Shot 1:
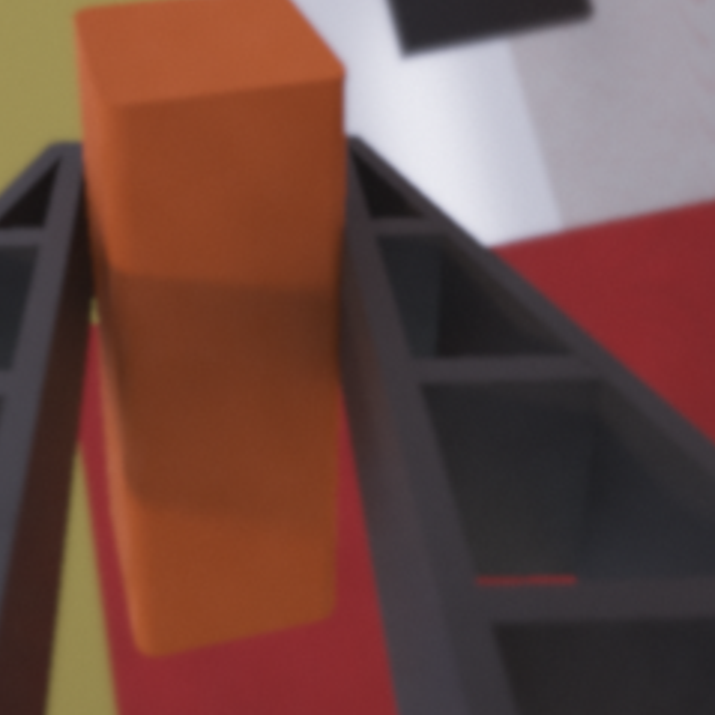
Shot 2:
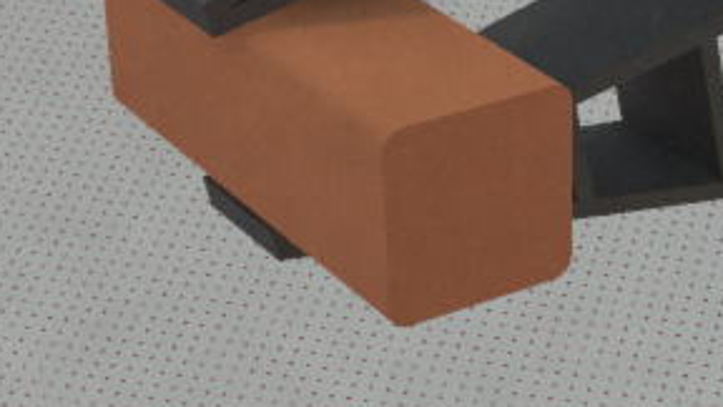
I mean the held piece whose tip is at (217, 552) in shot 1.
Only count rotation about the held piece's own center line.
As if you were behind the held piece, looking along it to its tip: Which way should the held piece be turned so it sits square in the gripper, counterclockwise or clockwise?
clockwise
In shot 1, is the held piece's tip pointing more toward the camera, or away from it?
away
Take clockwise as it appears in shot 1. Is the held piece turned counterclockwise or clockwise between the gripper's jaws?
counterclockwise
